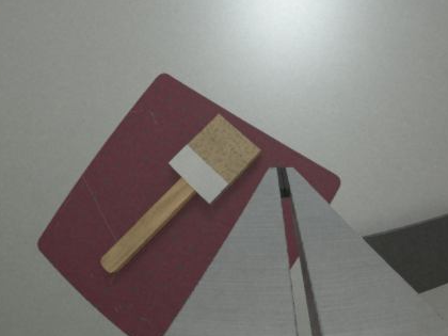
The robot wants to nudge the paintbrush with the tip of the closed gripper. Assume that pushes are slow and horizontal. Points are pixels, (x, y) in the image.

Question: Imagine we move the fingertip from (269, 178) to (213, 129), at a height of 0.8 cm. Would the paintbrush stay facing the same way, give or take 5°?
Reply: No.
